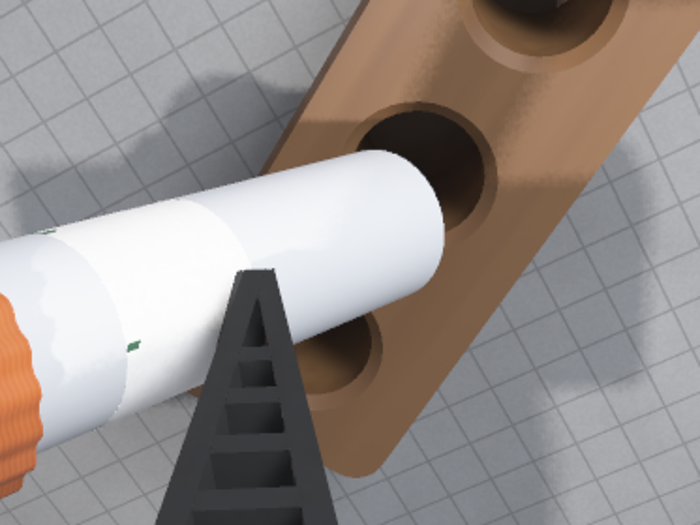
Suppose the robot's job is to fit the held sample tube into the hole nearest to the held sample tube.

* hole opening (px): (417, 180)
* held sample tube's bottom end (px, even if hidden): (385, 223)
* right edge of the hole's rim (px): (483, 189)
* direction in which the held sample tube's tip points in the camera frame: [0.58, -0.25, 0.78]
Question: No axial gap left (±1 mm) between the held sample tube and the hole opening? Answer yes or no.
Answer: no
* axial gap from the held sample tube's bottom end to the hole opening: 25.3 mm
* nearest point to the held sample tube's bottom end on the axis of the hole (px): (409, 243)
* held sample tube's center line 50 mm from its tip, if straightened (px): (352, 416)
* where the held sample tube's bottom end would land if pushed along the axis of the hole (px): (395, 162)
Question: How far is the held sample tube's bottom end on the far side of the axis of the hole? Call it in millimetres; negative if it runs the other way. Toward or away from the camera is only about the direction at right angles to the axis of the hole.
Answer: -2.4
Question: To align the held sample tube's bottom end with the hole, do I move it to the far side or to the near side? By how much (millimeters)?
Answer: far side, 2.4 mm
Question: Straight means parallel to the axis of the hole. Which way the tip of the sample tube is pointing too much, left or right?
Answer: It points too much to the right.
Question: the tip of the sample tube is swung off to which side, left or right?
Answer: right
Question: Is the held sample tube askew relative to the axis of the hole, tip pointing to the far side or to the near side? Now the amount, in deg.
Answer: far side, 3°
